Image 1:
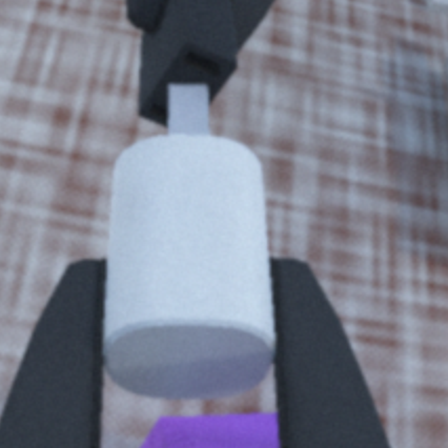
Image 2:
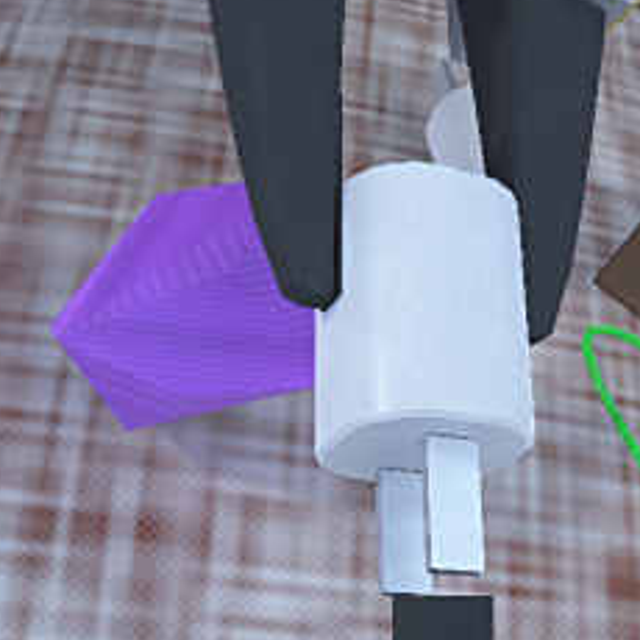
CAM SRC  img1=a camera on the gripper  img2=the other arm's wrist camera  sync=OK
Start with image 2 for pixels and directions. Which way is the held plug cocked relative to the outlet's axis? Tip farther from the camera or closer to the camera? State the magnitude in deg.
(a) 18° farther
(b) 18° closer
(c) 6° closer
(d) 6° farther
c
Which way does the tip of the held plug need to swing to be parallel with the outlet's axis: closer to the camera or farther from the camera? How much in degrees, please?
6° farther
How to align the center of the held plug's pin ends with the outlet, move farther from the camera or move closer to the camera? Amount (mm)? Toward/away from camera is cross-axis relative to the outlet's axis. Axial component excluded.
2.8 mm closer
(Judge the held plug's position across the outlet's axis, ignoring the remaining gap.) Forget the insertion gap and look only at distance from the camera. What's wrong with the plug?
Too far from the camera.
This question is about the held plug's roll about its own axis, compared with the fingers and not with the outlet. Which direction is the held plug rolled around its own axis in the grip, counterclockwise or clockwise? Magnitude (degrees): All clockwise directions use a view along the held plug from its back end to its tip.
3° clockwise
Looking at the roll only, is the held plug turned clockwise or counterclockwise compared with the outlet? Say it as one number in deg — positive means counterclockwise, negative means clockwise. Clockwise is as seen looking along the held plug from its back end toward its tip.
27
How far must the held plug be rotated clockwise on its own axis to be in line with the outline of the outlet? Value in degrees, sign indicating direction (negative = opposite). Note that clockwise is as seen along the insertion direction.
27
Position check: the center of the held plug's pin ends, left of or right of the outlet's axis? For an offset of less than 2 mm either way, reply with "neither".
neither
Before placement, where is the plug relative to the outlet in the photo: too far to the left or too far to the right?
It's too far to the left.
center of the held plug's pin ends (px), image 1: (186, 113)
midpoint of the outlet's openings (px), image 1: (186, 90)
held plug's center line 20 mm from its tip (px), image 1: (187, 205)
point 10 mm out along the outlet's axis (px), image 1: (187, 129)
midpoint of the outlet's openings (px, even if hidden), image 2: (443, 604)
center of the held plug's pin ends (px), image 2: (429, 586)
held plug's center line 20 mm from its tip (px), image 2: (423, 418)
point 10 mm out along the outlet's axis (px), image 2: (442, 513)
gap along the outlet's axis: 2.2 mm
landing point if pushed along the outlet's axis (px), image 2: (429, 606)
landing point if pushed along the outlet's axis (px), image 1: (186, 104)
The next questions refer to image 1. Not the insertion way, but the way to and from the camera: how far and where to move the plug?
3.2 mm closer to the camera
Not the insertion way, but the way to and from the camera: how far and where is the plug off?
3.2 mm too far from the camera
